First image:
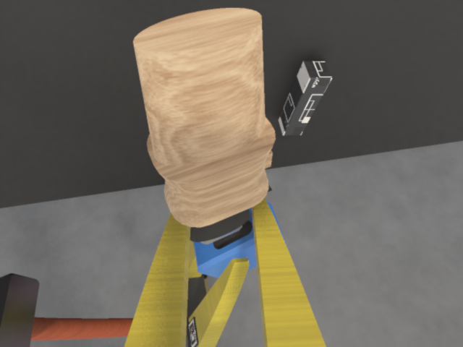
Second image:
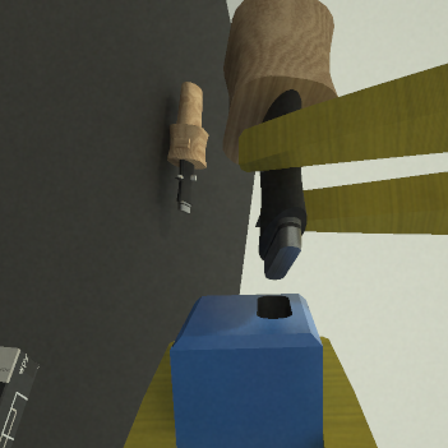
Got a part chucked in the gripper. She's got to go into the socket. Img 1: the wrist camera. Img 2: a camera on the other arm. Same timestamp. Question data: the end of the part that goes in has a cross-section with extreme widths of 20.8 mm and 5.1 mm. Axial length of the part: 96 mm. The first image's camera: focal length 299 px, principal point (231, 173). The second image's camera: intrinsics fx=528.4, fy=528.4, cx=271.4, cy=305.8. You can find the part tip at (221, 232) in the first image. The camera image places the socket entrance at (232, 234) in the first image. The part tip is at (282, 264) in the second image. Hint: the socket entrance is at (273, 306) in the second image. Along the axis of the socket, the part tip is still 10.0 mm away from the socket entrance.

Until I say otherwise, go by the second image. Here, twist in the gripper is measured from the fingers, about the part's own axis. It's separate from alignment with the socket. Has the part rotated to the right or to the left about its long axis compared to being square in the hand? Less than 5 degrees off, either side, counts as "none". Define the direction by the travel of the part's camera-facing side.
Right
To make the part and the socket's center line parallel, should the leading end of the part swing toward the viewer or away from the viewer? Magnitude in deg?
33 degrees away
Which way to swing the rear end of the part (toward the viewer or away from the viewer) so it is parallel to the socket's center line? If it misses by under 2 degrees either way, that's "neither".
Toward
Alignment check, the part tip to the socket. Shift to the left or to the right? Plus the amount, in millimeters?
2.2 mm left
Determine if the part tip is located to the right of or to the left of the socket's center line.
Right
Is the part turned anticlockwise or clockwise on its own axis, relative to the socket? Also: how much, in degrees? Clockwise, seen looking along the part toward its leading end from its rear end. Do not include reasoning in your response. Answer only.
12 degrees anticlockwise
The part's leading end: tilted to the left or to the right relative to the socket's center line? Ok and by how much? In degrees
0 degrees
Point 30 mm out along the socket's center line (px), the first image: (193, 215)
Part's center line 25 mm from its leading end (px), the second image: (279, 172)
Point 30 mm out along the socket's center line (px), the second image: (271, 176)
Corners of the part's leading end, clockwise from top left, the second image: (281, 245), (303, 247), (282, 280), (263, 279)
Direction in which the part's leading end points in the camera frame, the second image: [0.02, 0.95, -0.33]
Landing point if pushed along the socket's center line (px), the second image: (282, 305)
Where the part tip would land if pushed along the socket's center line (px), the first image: (233, 238)
